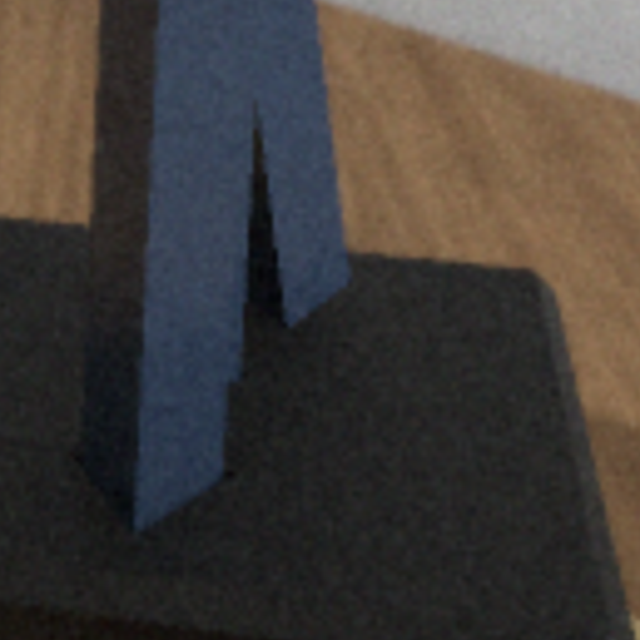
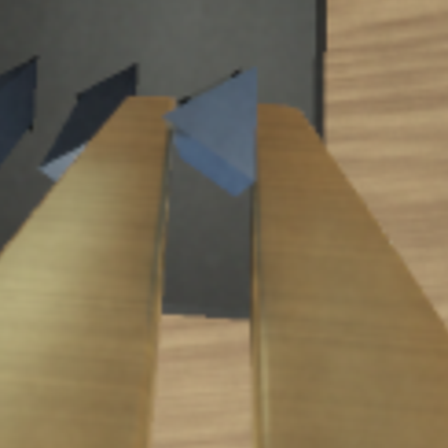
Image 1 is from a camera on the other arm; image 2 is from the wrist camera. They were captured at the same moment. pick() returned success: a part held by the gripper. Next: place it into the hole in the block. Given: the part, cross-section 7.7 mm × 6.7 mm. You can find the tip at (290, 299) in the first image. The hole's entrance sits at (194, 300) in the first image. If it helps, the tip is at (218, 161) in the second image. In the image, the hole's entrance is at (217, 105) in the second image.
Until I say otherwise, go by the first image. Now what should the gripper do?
Swing the part's tail end 10° right, pivoting on its tip. Move the part 6.3 mm left. Then slide it straight in.
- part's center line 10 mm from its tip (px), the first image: (272, 156)
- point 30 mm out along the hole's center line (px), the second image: (228, 139)
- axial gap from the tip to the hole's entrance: 0.7 mm
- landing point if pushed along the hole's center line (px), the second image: (217, 160)
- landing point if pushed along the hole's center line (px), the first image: (290, 309)
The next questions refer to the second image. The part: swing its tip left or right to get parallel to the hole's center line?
left
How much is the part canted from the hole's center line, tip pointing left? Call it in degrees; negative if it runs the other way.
-2
